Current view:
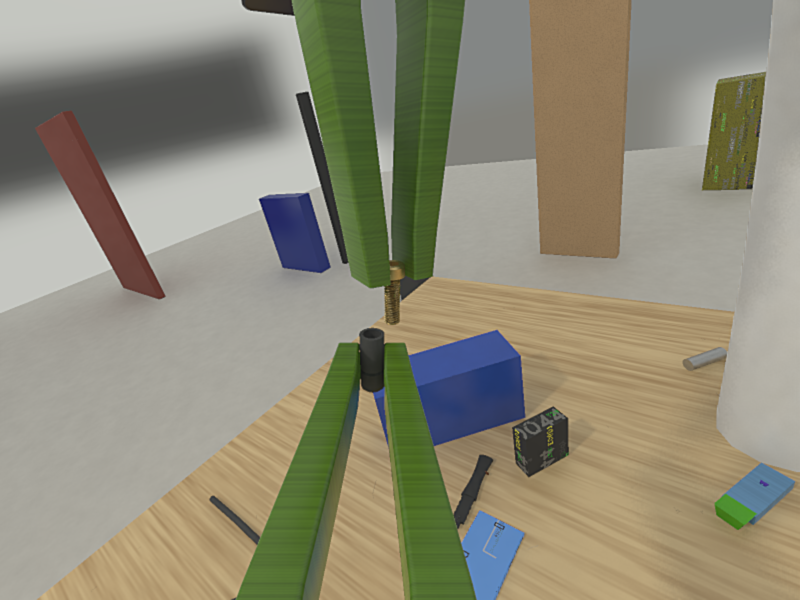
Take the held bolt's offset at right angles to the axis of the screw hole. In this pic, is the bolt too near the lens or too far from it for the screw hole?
Too far

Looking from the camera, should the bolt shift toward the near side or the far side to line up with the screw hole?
Near side

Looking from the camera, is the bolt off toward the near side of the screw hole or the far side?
Far side

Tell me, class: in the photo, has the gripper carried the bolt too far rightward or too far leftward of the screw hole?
It has carried it too far rightward.
